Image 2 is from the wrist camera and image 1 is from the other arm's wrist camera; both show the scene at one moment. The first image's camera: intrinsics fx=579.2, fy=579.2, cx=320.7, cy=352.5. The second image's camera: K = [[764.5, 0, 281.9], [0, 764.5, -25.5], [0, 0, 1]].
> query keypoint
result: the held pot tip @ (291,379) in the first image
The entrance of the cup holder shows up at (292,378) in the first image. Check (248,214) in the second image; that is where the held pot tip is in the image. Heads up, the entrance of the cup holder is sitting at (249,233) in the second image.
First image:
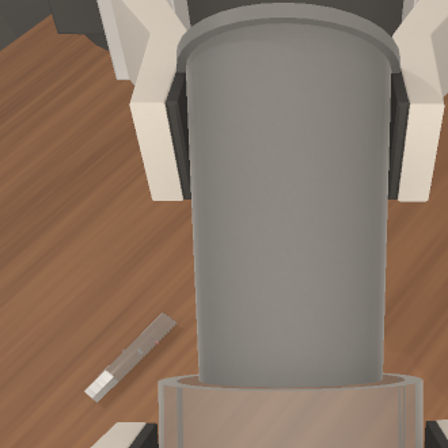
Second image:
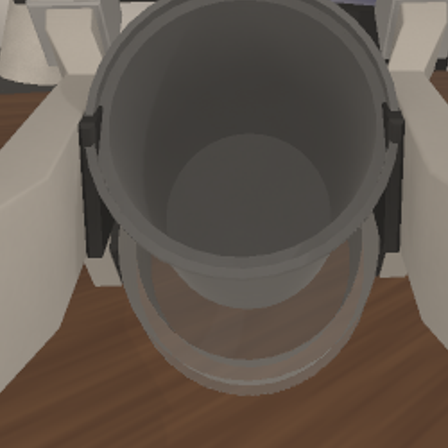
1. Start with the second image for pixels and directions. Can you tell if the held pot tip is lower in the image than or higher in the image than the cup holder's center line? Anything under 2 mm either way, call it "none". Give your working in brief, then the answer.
Tip at (248,214), cup holder at (249,233)
Gap along the axis ≈ 0.2 mm
Pushed straight in, it lands at (249,214)
Its miss has a component of 19.1 px up in the image
Scale that way ≈ 5.78 px/mm
Offset = 19.1 / 5.78 = 3.3 mm
So: higher
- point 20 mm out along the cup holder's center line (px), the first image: (291,265)
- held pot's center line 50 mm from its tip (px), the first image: (289,84)
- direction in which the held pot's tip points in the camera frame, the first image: [0.01, 1.00, 0.03]
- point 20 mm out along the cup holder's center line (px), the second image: (247,206)
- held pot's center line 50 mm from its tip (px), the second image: (243,120)
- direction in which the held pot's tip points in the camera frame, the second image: [-0.02, 0.50, 0.87]
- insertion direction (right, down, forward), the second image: [-0.02, 0.50, 0.87]
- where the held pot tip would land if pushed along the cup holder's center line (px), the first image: (291,380)
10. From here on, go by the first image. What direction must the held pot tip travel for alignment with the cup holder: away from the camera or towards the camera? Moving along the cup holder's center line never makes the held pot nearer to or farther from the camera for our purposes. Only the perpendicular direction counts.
away
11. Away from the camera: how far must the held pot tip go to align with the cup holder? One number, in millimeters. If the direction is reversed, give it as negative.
3.3
